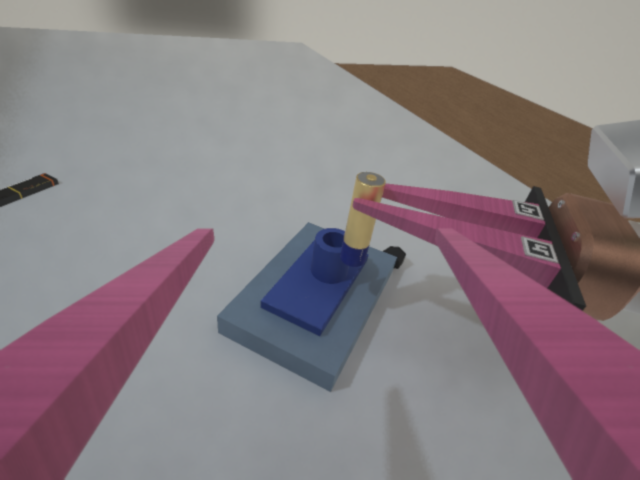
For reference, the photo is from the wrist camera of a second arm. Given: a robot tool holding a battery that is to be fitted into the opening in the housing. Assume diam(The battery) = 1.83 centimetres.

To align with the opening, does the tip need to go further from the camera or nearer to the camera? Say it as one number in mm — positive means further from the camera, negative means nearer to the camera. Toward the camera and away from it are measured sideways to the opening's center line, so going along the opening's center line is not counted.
18.1
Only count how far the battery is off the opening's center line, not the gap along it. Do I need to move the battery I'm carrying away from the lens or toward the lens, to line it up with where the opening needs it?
I need to move it away from the lens.
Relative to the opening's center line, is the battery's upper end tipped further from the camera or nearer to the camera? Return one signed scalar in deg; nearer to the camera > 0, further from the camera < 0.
0
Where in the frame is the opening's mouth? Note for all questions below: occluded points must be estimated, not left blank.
[334, 239]
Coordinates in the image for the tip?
[352, 258]
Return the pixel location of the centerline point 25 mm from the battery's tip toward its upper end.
[359, 230]
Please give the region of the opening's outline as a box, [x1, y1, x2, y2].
[322, 231, 347, 247]
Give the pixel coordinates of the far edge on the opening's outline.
[336, 232]
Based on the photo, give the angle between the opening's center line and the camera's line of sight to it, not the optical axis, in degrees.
52
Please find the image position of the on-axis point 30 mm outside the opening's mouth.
[341, 206]
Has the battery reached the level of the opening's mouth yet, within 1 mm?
Yes
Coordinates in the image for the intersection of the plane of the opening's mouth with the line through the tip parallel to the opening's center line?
[352, 259]
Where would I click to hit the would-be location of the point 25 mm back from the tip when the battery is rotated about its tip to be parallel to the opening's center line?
[359, 230]
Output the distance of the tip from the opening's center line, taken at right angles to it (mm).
23.8
